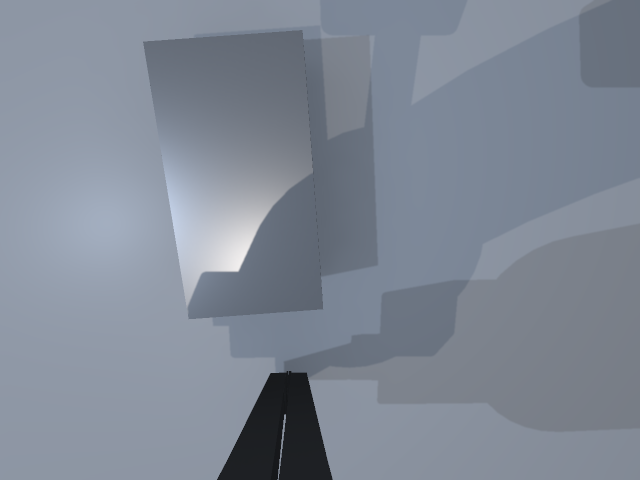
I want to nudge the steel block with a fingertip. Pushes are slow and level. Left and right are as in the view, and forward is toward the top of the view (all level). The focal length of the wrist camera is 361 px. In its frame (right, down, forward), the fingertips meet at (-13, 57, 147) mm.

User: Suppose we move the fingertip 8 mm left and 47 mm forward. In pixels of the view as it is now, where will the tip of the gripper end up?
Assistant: (264, 270)

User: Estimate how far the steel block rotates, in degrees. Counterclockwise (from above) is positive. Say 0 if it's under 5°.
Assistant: 0

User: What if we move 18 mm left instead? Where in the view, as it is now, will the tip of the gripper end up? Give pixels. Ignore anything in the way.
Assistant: (245, 380)

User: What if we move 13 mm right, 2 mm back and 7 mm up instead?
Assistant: (320, 394)

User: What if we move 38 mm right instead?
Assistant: (383, 379)
